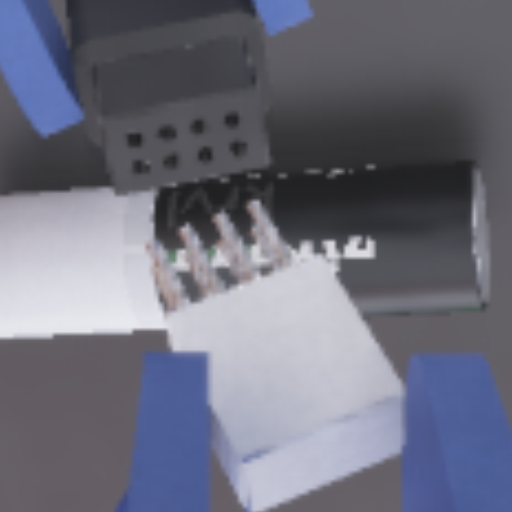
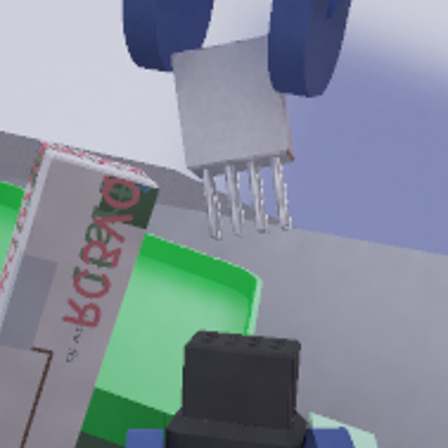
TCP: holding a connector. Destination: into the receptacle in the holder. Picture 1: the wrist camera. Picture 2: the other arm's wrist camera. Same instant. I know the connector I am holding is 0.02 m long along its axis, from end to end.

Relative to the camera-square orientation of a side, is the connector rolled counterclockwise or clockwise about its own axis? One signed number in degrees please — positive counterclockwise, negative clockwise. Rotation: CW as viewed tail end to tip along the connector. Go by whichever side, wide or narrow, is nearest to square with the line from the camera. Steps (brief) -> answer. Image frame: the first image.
Across its tip, its midline runs from [149, 257] to [260, 215]
Square to the camera, that would run from [152, 266] to [257, 206]
So it's rolled about 14° clockwise
Answer: -14

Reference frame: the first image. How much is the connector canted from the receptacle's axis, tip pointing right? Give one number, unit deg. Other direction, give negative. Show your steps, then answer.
Tip at [205, 236]
20 mm back along its center line: [326, 453]
If it were straight, that would be at [243, 425]
The difference has a component of 77.2 px right
At about 16.46 px/mm, that's 77.2 / 16.46 = 4.7 mm
Its tail end leans asin(4.7 / 20) = 14° that way, so its tip points left
Answer: -14

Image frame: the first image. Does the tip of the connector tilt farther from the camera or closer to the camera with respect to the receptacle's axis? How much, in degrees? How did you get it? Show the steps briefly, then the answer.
Tip at [205, 236]
20 mm back along its center line: [326, 453]
If it were straight, that would be at [243, 425]
The difference has a component of 57.4 px farther from the camera
At about 12.62 px/mm, that's 57.4 / 12.62 = 4.5 mm
Its tail end leans asin(4.5 / 20) = 13° that way, so its tip points closer to the camera
Answer: Closer, 13 deg

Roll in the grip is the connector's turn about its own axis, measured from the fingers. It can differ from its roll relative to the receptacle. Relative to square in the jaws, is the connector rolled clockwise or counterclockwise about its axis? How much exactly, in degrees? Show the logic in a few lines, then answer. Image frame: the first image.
Across its tip, its midline runs from [149, 257] to [260, 215]
Square in the fingers, that would run from [148, 252] to [260, 220]
So it's rolled about 7° counterclockwise
Answer: Counterclockwise, 7 deg

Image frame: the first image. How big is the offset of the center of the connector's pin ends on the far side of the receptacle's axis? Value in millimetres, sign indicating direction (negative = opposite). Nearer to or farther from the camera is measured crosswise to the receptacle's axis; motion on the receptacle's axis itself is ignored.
0.1

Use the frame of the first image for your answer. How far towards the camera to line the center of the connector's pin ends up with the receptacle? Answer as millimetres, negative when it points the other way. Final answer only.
0.1

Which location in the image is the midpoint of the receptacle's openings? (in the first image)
[186, 144]

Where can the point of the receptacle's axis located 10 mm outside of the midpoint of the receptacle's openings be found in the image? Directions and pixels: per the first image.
[201, 218]

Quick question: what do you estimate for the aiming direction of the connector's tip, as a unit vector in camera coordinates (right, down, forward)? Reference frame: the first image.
[-0.39, -0.62, 0.68]

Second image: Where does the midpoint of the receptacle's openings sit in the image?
[243, 341]

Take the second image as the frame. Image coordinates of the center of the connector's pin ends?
[250, 233]

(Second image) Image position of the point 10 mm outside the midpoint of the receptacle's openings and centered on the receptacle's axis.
[249, 252]

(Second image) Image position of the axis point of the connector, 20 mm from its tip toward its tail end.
[226, 53]

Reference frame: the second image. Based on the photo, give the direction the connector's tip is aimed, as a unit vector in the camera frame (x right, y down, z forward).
[0.13, 0.99, -0.05]

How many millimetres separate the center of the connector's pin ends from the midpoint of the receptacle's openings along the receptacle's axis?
12.1 mm

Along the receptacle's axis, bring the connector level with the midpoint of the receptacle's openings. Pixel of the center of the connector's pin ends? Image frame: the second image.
[243, 341]

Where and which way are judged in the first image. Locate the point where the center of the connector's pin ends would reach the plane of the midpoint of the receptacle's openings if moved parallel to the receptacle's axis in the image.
[186, 145]
